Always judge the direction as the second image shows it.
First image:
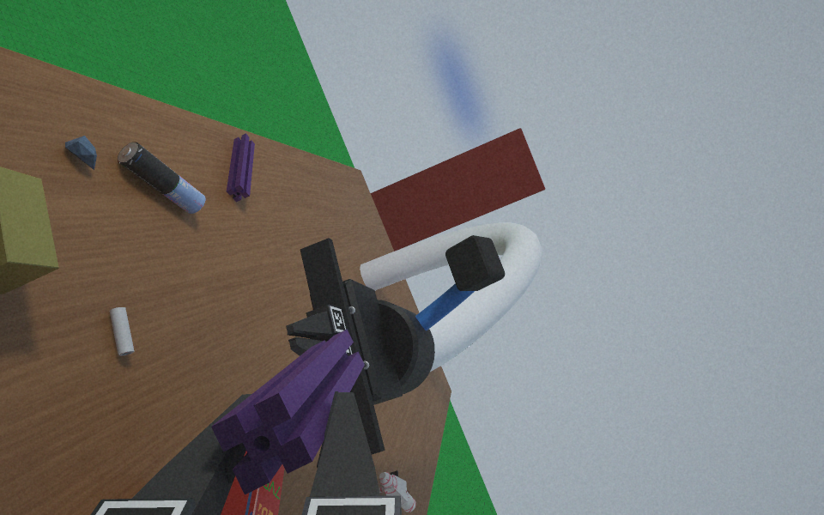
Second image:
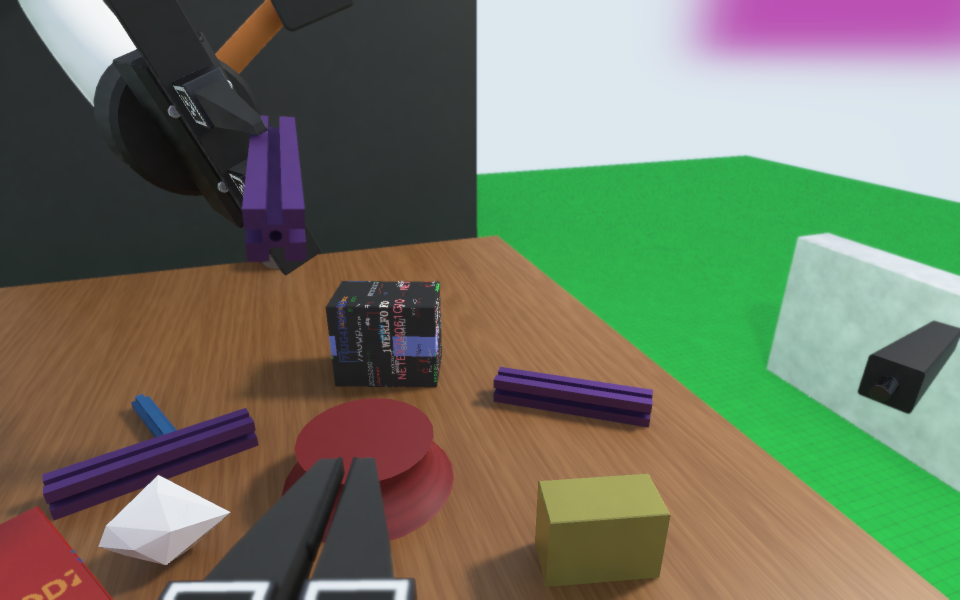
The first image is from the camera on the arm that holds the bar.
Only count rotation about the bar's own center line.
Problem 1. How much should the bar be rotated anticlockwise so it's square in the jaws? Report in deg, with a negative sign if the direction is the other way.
25
